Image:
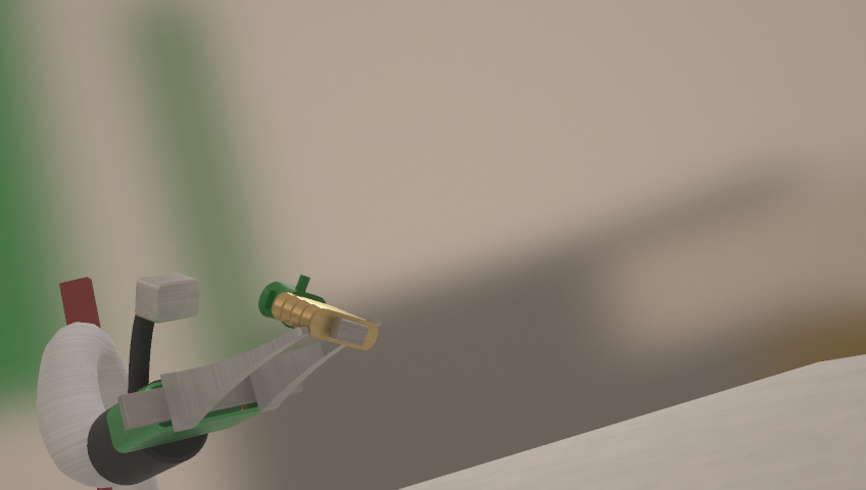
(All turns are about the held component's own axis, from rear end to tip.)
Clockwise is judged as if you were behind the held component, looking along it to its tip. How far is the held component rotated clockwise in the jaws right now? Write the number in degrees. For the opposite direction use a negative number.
-17
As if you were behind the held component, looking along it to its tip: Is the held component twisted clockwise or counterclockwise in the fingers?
counterclockwise
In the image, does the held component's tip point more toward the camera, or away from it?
toward
